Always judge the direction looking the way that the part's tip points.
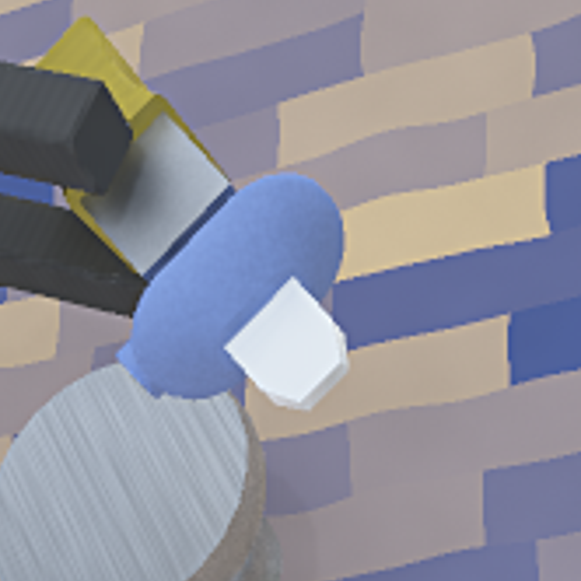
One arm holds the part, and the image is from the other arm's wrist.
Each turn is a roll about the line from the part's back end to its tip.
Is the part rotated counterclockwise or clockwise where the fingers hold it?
Clockwise

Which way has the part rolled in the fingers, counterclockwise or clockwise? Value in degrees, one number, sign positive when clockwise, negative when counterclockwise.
8
